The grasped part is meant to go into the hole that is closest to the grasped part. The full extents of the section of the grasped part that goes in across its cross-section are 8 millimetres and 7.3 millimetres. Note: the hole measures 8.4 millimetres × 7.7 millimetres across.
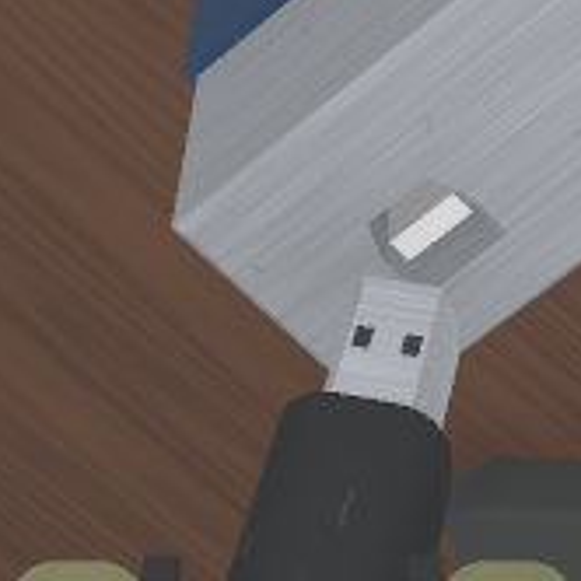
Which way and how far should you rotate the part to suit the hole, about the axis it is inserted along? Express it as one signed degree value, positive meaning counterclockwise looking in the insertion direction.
+42°
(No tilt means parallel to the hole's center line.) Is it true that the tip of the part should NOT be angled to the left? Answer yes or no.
no
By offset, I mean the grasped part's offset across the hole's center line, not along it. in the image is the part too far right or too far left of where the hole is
too far left
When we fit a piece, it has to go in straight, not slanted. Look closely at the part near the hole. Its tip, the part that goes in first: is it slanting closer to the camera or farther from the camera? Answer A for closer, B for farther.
A
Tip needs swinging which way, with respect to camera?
Away from the camera.
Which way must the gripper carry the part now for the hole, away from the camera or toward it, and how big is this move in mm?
Toward the camera, 4 mm.
